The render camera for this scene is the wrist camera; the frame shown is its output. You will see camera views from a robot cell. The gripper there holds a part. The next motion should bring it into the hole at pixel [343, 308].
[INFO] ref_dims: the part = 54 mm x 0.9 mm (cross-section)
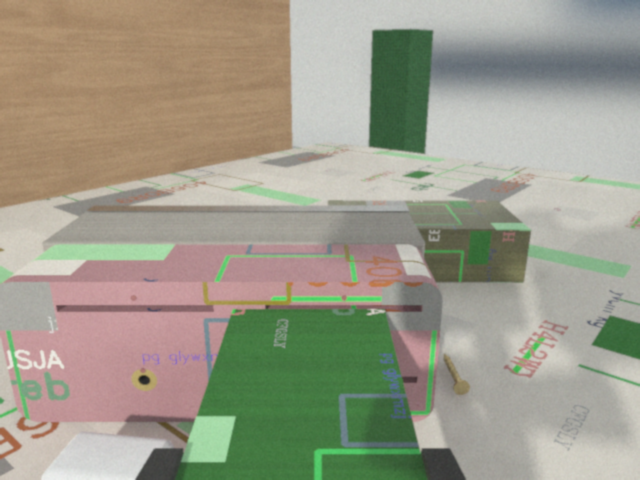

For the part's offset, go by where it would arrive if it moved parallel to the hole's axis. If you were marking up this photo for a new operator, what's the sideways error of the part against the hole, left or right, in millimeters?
Left, 12.5 mm
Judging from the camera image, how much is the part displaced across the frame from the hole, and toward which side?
12.5 mm toward the left
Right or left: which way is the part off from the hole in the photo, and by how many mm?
Left, 12.5 mm
